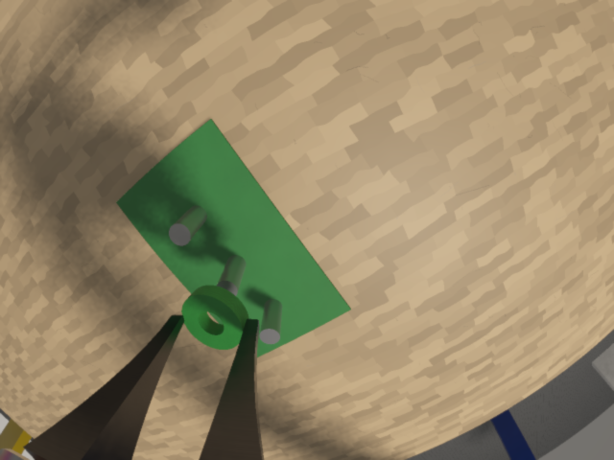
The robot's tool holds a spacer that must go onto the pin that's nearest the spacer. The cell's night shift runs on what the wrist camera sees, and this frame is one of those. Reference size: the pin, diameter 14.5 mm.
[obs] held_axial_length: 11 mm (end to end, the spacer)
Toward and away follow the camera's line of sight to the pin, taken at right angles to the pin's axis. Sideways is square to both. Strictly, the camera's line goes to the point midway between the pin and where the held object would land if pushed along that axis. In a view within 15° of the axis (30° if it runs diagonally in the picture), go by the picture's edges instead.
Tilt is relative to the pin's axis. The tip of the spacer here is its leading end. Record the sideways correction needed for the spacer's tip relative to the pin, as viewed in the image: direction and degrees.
Left, 11.9°
